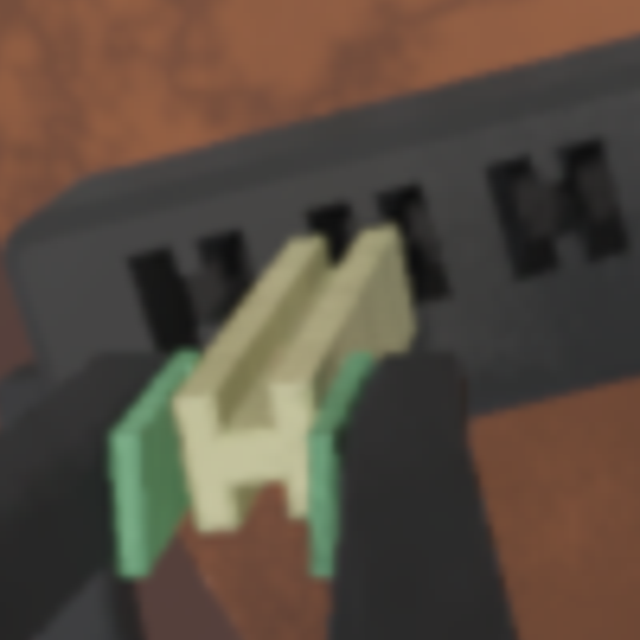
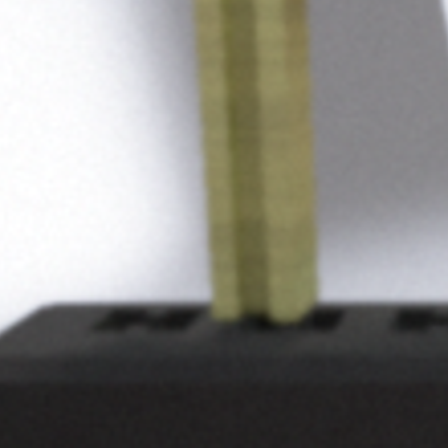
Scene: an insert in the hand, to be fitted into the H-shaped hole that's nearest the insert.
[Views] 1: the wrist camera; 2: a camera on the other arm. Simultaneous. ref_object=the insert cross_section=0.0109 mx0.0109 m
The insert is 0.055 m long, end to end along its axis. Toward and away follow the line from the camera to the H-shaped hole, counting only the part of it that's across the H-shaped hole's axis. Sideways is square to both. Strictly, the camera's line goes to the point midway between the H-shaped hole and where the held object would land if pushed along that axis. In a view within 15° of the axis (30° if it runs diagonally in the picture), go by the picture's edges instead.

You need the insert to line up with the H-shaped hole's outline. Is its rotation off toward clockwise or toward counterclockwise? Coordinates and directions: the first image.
It's off toward clockwise.

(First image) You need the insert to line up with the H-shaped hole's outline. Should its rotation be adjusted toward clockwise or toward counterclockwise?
It should be adjusted toward counterclockwise.

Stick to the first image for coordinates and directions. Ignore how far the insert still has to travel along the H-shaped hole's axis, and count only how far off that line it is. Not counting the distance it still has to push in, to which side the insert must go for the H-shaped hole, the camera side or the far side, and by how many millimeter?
To the camera side, 3.5 mm.

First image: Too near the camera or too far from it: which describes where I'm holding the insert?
Too far from it.

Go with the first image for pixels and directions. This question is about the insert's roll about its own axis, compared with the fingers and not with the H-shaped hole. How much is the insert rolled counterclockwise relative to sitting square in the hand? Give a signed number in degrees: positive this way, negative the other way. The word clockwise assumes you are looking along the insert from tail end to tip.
8

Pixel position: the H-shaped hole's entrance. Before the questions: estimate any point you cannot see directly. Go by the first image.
(378, 254)

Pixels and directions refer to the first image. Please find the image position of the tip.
(354, 283)

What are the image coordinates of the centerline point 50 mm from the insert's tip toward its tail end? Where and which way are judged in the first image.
(262, 440)

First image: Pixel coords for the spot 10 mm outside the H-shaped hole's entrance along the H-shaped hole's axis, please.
(364, 278)

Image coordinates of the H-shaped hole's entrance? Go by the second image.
(293, 319)

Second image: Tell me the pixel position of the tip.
(267, 312)

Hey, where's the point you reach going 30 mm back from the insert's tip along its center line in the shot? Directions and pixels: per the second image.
(255, 78)

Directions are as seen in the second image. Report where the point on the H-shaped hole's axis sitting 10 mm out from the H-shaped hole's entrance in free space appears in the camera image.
(290, 245)

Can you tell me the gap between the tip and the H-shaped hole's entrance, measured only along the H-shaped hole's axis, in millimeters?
1.5 mm

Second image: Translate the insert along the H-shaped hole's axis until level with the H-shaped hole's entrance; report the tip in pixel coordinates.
(268, 323)

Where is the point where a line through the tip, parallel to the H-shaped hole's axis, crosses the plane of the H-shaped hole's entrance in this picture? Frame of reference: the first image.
(356, 280)
